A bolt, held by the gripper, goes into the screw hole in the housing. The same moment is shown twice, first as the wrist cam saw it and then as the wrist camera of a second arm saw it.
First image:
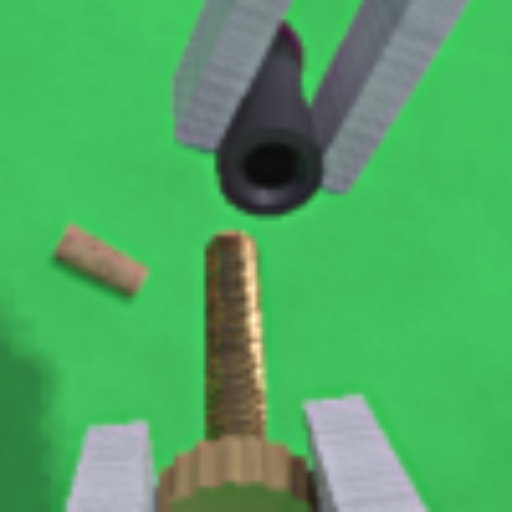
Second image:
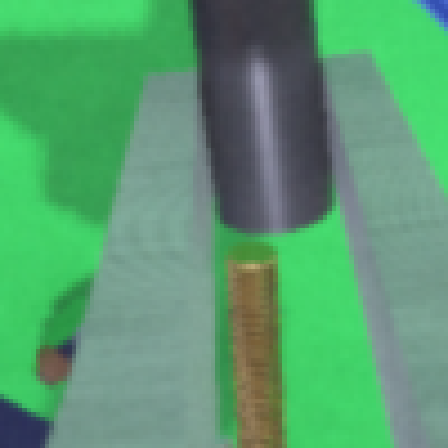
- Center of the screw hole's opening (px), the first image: [271, 173]
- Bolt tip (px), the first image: [231, 250]
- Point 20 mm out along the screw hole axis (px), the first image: [293, 279]
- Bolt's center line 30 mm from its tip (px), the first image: [236, 441]
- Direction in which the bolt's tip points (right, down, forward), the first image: [-0.03, -0.43, 0.90]
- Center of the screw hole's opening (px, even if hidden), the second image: [275, 206]
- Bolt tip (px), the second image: [251, 252]
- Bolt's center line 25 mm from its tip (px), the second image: [260, 419]
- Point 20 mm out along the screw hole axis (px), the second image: [293, 358]
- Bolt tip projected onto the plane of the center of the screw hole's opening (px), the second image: [243, 185]
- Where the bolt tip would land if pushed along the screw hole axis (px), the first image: [224, 206]

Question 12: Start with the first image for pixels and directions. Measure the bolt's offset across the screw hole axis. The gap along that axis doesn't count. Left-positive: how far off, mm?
5.9 mm

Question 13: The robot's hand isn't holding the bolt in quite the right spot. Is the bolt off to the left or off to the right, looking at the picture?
It's off to the left.

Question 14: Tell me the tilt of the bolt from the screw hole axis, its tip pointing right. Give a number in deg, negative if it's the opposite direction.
4.1

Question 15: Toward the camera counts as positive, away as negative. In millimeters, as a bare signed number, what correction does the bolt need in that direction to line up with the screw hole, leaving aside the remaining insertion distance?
3.3

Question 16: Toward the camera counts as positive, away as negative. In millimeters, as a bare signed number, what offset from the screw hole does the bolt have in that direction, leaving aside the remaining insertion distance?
-3.3

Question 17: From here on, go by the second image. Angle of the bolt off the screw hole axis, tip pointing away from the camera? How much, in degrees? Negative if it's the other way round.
-1.8
